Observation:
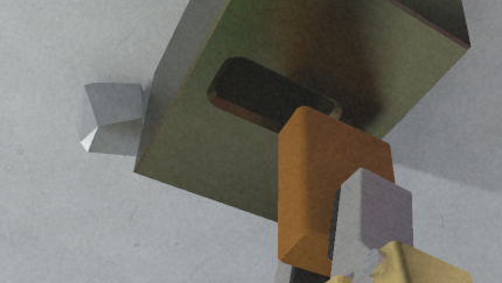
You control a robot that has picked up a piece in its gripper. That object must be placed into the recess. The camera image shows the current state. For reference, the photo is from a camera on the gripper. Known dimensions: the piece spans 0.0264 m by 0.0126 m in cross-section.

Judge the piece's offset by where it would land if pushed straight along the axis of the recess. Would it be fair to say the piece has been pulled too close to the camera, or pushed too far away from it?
pushed
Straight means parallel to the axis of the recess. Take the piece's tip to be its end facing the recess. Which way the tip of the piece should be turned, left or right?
It should be turned to the right.
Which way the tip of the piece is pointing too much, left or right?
It points too much to the left.
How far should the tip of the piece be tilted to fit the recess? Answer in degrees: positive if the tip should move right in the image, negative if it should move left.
+2°
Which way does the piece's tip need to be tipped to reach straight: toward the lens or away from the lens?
Toward the lens, by 2°.
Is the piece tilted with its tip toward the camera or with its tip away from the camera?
It's tilted 2° with its tip away from the camera.
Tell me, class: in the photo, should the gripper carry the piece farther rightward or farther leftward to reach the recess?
It should carry it farther leftward.
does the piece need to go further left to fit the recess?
yes
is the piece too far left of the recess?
no
